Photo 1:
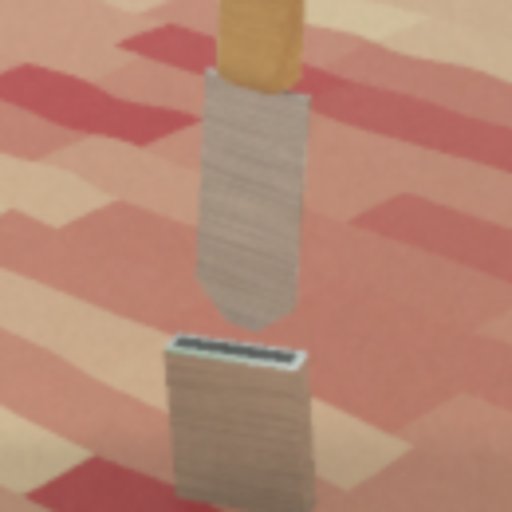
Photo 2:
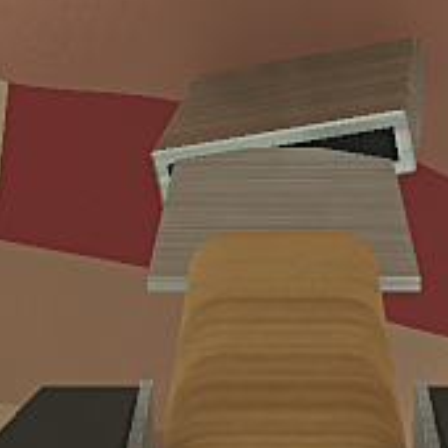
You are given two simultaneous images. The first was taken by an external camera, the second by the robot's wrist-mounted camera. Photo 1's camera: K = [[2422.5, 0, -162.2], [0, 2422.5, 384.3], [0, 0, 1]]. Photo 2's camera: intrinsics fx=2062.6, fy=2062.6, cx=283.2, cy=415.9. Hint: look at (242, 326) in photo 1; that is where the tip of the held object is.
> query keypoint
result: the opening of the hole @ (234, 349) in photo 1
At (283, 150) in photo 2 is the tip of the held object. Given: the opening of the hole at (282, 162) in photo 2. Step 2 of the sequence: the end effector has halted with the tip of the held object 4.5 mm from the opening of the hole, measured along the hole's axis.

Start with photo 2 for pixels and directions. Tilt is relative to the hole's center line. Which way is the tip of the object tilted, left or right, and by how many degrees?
Left, 4 degrees

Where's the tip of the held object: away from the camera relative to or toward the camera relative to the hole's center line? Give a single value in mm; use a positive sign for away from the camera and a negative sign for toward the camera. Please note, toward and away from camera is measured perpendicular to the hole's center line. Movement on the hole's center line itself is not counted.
-2.8

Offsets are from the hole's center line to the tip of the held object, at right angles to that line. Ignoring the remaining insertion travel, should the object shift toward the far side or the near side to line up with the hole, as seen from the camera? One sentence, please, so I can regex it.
It should shift toward the far side.

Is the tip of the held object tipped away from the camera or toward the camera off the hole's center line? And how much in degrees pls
5° away

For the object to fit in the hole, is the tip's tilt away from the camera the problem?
Yes

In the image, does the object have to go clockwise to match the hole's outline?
No.

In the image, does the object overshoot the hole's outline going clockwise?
Yes.
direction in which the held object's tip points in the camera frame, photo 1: [0.03, 0.86, 0.51]
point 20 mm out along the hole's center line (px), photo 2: (265, 213)
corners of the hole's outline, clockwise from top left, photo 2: (166, 164), (393, 126), (399, 161), (174, 198)
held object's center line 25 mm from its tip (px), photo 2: (283, 201)
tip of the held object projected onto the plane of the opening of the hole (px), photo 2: (287, 139)
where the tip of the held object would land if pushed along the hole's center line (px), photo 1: (244, 344)
